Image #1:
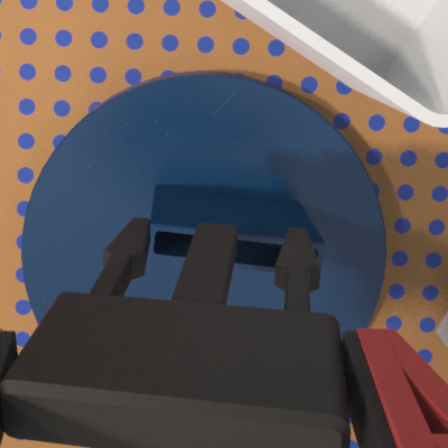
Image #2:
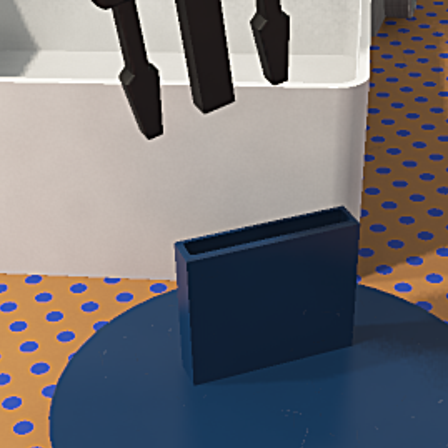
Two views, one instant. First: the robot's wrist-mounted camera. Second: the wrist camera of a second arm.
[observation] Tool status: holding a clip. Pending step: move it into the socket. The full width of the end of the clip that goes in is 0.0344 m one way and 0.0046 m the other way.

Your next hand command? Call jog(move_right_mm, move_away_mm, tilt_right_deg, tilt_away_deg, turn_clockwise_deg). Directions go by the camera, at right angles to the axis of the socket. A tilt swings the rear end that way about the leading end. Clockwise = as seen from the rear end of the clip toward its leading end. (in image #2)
jog(10.1, -8.2, 6, 10, 7)
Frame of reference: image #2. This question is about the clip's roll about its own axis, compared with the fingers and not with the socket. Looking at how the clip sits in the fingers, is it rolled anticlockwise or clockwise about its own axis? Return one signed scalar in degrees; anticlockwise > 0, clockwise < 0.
+1
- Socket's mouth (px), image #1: [235, 251]
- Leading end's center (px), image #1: [217, 234]
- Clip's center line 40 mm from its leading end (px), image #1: [178, 380]
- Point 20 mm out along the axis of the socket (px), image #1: [244, 290]
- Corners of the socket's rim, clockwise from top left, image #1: [155, 230], [319, 249], [315, 272], [152, 253]
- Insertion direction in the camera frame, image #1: [0.00, -0.12, 0.99]
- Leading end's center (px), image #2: [214, 104]
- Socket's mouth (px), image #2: [267, 231]
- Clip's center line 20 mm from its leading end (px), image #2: [199, 9]
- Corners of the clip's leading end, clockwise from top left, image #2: [138, 129], [277, 69], [289, 80], [148, 140]
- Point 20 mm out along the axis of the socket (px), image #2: [268, 139]
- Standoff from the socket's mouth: 23.7 mm
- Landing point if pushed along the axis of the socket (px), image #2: [218, 212]
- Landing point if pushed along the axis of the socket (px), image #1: [211, 196]
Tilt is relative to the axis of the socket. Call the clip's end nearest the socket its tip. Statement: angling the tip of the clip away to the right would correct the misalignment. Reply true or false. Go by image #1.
false
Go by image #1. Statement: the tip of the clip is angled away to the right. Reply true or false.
true
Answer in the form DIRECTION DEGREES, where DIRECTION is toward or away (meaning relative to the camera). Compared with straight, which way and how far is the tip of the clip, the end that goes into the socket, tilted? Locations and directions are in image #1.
toward 4
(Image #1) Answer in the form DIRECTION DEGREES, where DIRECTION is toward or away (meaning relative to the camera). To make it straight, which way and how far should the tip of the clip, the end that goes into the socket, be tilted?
away 4
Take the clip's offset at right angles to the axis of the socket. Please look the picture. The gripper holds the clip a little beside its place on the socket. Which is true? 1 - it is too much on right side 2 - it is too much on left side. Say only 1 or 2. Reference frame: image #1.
2
